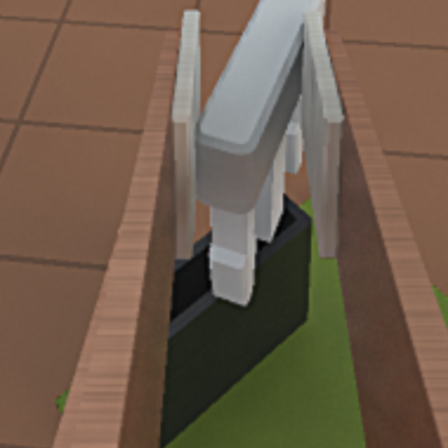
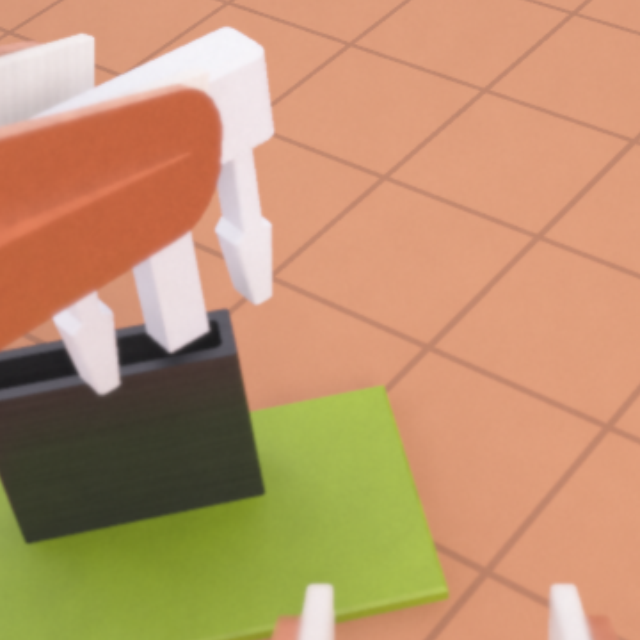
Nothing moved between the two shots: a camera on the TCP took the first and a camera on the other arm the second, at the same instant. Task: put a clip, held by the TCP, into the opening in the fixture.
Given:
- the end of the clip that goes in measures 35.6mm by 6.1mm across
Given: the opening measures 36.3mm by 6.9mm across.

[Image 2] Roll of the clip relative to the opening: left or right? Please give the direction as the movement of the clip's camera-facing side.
Right
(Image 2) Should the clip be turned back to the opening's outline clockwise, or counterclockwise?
clockwise
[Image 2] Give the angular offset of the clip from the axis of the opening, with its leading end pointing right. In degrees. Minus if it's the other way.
-1.1
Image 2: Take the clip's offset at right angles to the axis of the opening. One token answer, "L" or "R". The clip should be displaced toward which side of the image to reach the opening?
L
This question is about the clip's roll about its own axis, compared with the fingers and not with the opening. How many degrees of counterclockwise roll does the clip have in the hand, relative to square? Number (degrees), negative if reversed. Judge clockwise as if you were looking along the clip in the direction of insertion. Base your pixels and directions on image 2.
-20.2
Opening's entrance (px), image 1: (209, 267)
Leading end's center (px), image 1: (260, 222)
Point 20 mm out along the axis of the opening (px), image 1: (204, 194)
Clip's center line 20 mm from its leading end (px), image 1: (262, 148)
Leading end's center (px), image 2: (178, 333)
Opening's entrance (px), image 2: (102, 355)
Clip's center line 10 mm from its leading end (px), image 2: (168, 283)
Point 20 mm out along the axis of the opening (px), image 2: (72, 251)
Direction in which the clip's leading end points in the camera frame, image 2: [0.03, 0.67, 0.74]
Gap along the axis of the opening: 1 mm
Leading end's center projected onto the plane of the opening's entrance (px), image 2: (180, 339)
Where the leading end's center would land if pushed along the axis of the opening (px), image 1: (260, 226)
